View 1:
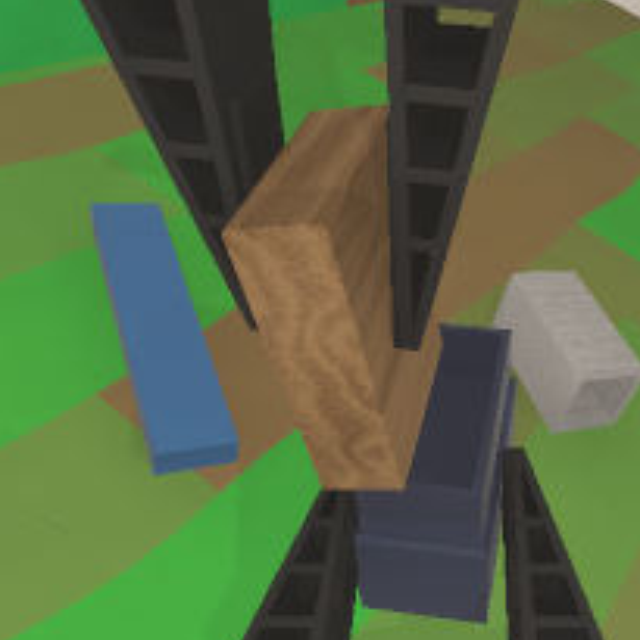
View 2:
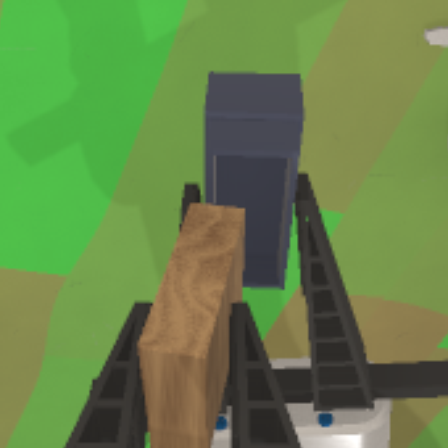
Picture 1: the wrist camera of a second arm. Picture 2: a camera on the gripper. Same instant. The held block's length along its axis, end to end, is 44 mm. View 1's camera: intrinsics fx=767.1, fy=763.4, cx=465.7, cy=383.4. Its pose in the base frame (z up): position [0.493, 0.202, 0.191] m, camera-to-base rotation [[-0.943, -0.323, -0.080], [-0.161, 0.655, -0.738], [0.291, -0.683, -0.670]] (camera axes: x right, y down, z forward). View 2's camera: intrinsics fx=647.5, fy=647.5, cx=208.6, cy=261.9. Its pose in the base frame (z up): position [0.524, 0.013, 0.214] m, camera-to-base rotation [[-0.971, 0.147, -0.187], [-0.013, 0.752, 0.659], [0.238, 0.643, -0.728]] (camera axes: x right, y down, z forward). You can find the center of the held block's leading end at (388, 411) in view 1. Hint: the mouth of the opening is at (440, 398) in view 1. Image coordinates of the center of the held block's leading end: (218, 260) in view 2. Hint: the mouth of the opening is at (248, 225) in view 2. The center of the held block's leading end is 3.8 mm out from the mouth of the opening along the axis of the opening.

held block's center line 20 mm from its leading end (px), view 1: (359, 311)
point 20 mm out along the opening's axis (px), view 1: (437, 304)
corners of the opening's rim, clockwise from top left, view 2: (213, 155), (292, 157), (278, 284), (212, 282)
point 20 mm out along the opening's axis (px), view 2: (247, 284)
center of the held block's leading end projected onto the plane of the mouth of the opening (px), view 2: (218, 250)
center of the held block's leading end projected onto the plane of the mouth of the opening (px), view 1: (390, 427)
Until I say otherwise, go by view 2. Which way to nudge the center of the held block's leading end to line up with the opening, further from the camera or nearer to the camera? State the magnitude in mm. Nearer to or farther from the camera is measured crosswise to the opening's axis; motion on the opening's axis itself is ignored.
8 mm nearer
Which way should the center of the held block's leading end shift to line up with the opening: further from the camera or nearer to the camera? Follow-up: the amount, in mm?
8 mm nearer
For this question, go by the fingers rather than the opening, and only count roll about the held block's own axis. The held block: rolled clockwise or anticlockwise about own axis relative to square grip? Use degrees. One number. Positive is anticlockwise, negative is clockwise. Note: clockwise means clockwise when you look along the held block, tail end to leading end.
0
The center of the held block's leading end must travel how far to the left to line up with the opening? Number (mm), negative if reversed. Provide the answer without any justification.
-7
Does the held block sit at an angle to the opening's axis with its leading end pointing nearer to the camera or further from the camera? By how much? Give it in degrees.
0°
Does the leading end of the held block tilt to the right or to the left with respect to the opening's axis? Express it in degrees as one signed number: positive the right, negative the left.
8
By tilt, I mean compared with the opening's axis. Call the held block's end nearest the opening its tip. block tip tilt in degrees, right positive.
8
